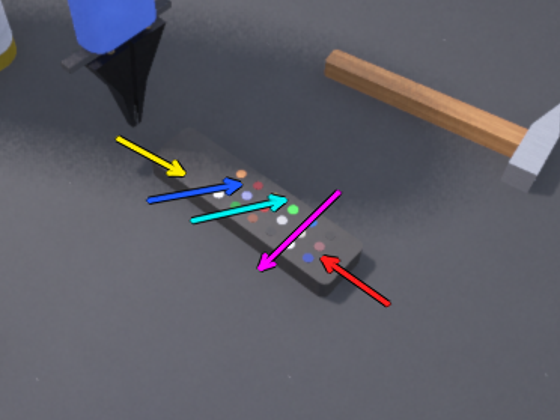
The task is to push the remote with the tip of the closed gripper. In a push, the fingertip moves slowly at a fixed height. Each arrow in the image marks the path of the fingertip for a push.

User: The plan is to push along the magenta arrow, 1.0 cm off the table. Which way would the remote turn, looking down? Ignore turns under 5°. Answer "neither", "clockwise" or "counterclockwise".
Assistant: clockwise
